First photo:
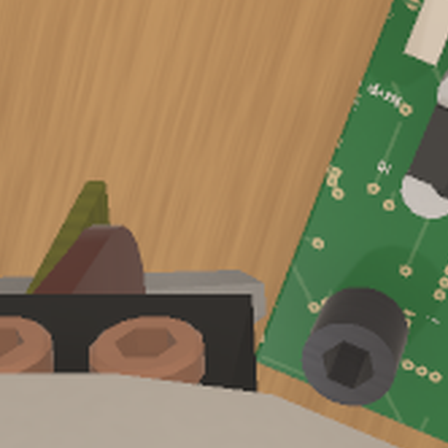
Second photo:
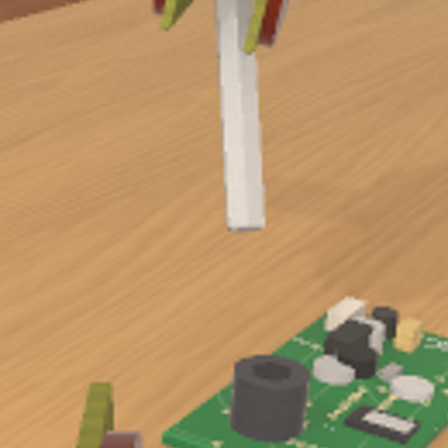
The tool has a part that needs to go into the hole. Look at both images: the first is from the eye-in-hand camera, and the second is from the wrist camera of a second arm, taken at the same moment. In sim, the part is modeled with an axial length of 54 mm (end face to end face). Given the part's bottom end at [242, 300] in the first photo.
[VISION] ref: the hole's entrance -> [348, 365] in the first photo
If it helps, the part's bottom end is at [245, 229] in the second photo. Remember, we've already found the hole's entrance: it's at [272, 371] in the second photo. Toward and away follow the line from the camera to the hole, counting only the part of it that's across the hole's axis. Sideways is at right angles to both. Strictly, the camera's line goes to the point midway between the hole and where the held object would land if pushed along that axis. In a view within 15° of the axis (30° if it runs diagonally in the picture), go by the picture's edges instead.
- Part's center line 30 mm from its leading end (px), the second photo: [236, 44]
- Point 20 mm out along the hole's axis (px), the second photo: [285, 248]
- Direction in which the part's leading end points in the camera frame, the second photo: [0.05, 0.99, -0.09]
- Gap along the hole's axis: 15.8 mm
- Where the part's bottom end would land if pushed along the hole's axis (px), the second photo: [237, 320]
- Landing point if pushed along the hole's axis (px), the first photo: [281, 233]
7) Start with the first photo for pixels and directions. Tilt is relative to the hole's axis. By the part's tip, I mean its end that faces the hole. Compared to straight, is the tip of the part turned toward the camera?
No
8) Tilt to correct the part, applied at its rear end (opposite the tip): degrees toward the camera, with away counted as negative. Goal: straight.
-20°
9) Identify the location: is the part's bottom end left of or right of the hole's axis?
Left
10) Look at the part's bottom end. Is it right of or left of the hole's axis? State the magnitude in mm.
Left, 14.0 mm
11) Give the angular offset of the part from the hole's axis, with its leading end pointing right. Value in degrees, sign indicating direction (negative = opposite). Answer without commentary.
+21
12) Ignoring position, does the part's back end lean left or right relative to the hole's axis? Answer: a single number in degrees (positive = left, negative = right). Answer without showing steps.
+21
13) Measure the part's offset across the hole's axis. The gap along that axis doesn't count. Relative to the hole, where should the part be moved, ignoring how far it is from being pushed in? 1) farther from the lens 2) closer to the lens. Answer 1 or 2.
1
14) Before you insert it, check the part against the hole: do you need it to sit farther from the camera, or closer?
Farther
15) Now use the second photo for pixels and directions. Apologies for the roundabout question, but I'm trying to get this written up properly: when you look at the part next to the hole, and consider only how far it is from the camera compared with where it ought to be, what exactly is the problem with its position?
It's too far from the camera
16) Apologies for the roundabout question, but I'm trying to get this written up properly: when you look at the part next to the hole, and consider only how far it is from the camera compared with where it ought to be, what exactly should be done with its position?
Move it closer to the camera
